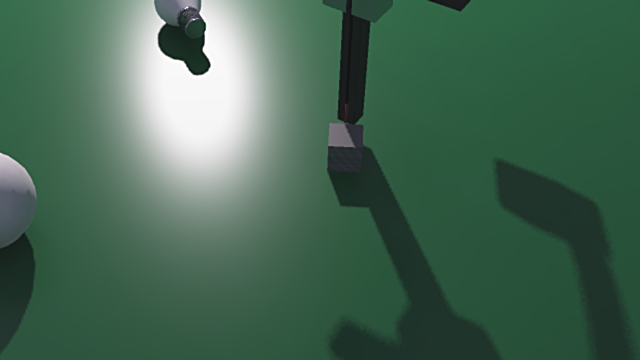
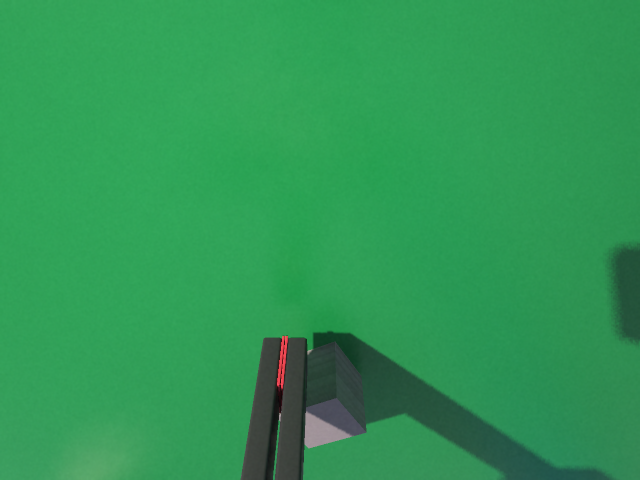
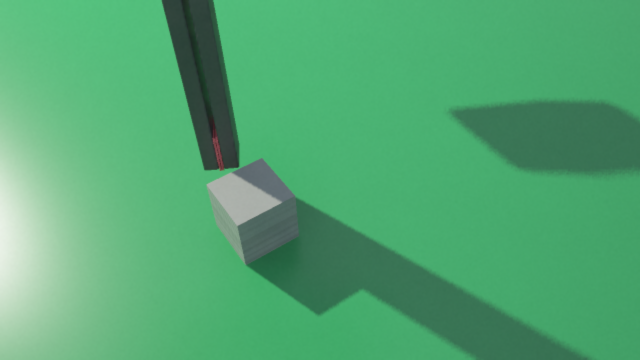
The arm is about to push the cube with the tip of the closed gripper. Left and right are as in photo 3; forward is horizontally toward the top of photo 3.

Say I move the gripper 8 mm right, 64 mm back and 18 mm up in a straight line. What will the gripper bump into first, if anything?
The cube
